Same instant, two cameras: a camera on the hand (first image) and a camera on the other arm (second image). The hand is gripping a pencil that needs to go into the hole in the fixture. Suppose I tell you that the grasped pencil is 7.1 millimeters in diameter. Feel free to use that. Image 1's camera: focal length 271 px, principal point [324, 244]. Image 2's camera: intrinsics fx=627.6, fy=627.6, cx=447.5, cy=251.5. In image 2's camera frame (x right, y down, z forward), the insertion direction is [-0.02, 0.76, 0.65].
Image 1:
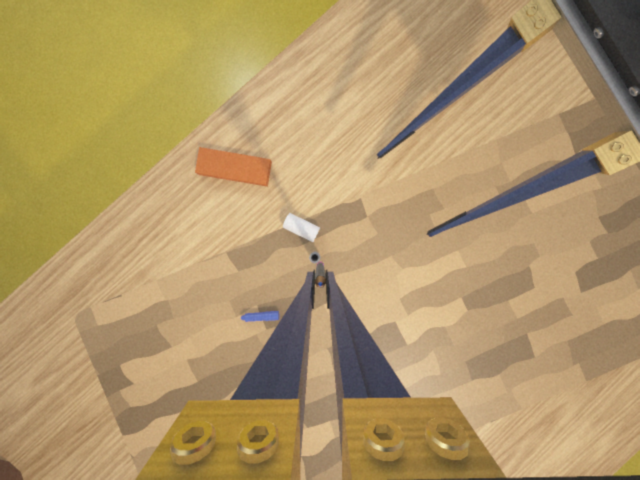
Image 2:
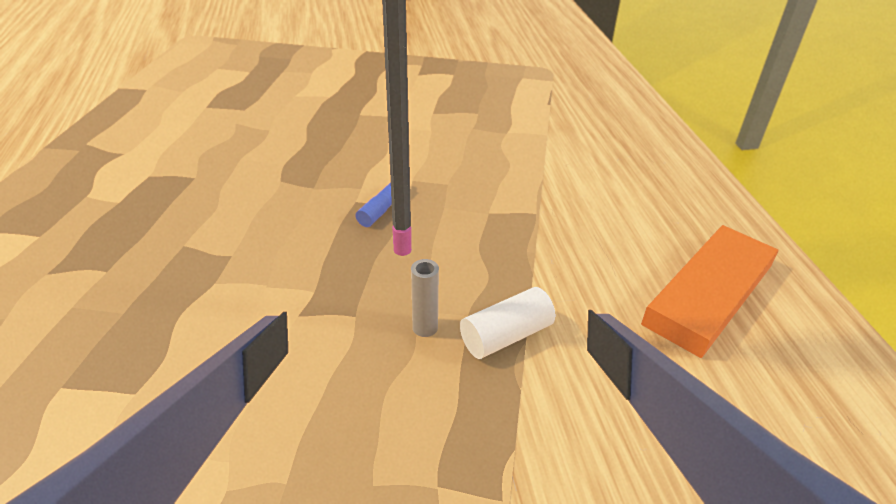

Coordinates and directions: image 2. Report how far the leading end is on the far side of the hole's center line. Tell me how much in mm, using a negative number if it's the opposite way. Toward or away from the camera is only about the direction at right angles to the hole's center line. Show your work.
Leading end at [402, 251], hole at [425, 268]
Gap along the axis ≈ 9.7 mm
Pushed straight in, it lands at [403, 270]
Its miss has a component of 1.3 px to the near side
Scale that way ≈ 1.69 px/mm
Offset = 1.3 / 1.69 = 0.8 mm
Final answer: -0.8
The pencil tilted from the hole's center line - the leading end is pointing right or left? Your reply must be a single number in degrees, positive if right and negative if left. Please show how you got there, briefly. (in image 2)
Leading end at [402, 251]
50 mm back along its center line: [398, 139]
If it were straight, that would be at [398, 139]
The difference has a component of 0.0 px left
At about 2.98 px/mm, that's 0.0 / 2.98 = 0.0 mm
Its tail end leans asin(0.0 / 50) = 0° that way
Final answer: 0
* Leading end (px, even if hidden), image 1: [320, 264]
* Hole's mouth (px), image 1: [314, 257]
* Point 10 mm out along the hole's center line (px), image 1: [314, 258]
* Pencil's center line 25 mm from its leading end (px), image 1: [320, 267]
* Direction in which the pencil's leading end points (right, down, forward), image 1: [-0.02, 0.00, 1.00]
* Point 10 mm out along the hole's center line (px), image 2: [424, 249]
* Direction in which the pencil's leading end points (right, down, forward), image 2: [-0.02, 0.76, 0.65]
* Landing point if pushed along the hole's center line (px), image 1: [320, 264]
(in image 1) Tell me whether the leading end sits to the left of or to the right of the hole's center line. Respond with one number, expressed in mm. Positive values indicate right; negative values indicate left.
5.7
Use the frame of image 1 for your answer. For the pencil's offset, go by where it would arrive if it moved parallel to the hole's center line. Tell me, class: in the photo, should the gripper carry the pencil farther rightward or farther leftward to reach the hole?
It should carry it farther leftward.
